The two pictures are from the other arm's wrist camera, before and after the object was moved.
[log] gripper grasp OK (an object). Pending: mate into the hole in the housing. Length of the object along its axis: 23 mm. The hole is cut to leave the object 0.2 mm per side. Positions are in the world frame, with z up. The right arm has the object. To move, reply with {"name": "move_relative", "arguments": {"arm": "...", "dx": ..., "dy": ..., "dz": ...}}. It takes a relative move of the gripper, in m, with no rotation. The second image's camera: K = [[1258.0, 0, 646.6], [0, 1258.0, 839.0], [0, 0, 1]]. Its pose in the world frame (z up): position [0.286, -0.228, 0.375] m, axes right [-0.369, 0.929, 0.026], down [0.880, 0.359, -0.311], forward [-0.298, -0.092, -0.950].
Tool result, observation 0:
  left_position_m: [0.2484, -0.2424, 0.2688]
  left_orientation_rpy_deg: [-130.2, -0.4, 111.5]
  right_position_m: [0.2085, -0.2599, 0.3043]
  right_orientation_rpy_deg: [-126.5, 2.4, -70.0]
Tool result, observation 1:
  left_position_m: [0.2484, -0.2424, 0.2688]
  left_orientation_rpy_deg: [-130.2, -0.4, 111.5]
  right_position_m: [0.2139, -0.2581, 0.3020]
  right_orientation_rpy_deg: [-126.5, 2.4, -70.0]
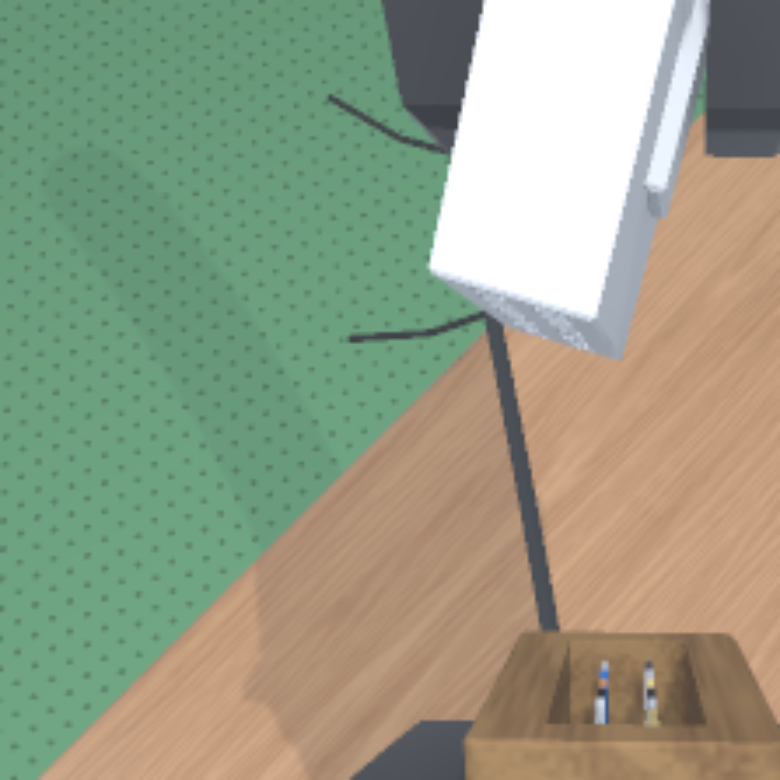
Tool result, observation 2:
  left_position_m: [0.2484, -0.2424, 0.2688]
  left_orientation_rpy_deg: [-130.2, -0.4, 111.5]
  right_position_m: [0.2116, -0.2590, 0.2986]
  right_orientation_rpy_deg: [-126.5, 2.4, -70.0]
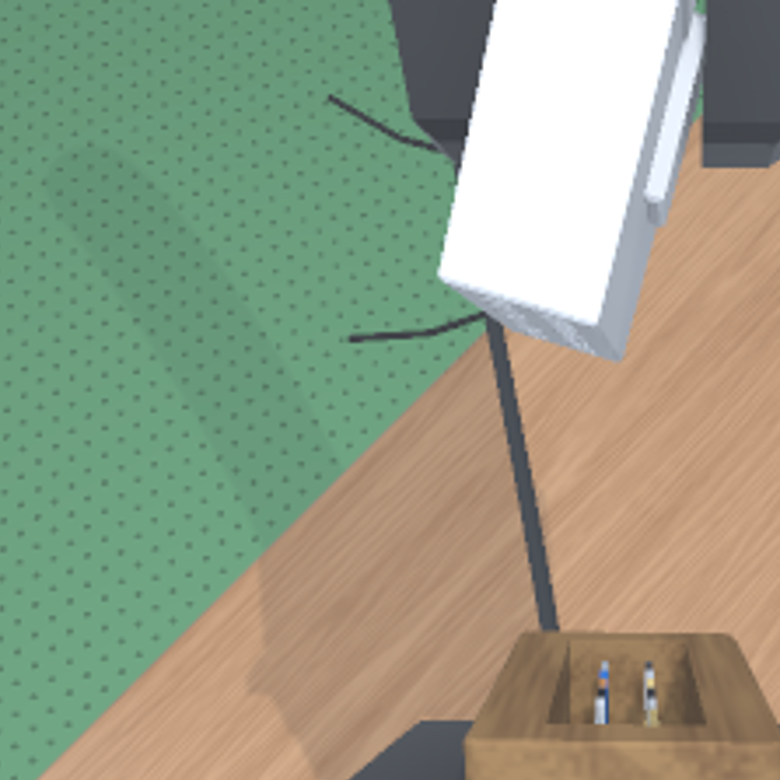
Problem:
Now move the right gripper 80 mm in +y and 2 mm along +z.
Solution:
{"name": "move_relative", "arguments": {"arm": "right", "dx": 0.0000, "dy": 0.0800, "dz": 0.0020}}
